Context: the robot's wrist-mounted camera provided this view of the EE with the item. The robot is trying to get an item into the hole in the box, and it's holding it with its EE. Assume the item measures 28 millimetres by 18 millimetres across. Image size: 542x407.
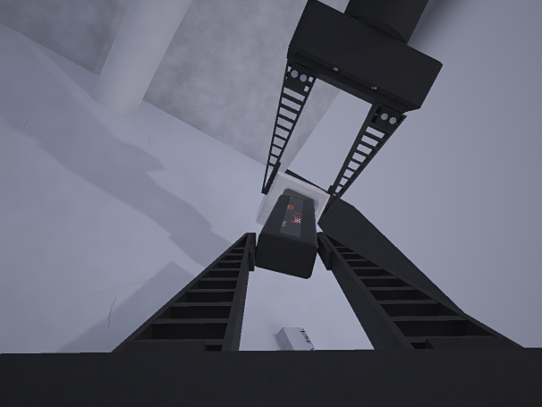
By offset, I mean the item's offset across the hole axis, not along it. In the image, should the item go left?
No
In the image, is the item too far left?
Yes
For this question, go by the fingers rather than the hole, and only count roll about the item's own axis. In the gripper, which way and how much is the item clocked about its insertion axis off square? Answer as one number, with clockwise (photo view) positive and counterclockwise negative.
11°
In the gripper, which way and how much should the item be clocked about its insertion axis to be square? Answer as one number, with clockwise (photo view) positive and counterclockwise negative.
-11°
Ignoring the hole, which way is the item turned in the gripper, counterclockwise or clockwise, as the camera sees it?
It's turned clockwise in the gripper.
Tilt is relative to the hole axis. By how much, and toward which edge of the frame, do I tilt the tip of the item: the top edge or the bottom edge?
3° toward the bottom edge
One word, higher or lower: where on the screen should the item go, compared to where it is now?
lower
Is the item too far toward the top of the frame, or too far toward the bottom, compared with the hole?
Too far toward the top
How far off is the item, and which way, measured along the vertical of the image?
1.4 mm toward the top
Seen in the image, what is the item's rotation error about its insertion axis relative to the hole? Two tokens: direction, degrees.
anticlockwise 13
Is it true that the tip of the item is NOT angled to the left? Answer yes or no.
yes
